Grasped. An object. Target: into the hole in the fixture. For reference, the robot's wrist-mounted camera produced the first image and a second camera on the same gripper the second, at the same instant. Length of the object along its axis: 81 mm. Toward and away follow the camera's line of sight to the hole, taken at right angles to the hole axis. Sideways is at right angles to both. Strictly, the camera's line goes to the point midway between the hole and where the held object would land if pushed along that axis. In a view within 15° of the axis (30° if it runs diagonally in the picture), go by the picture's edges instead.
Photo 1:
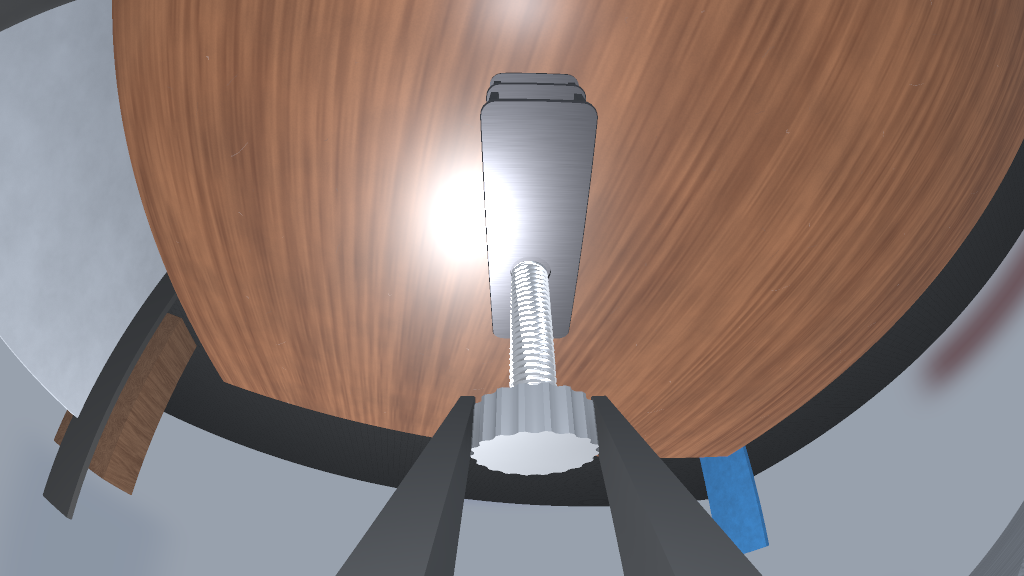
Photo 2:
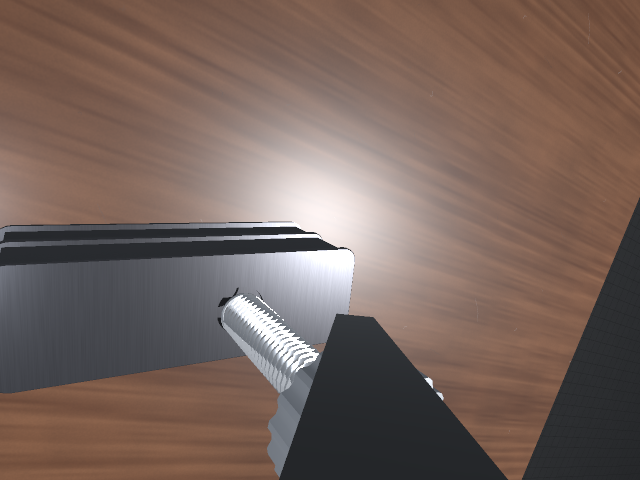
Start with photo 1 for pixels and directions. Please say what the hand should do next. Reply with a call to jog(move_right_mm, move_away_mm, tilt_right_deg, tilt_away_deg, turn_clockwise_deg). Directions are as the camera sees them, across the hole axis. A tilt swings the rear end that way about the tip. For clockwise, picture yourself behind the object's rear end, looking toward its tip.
jog(0.6, 0.1, 0, 0, 0)

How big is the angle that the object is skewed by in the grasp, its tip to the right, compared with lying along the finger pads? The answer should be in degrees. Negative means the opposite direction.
0

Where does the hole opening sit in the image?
(530, 272)

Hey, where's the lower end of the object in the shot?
(529, 273)

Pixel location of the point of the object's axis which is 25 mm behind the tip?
(530, 317)

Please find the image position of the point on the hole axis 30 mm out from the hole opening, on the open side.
(532, 324)

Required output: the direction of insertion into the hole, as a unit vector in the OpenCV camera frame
[0.01, -0.69, 0.72]

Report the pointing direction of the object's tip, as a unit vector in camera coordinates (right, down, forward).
[0.00, -0.69, 0.72]

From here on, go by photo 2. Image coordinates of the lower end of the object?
(241, 313)

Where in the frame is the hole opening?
(240, 310)

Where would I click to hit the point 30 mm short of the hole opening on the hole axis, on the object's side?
(276, 347)

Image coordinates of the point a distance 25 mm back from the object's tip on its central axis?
(270, 342)

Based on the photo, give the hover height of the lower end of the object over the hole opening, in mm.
1.2

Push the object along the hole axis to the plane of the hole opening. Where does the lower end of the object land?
(240, 311)

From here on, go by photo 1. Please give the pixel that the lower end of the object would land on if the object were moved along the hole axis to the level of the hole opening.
(529, 271)
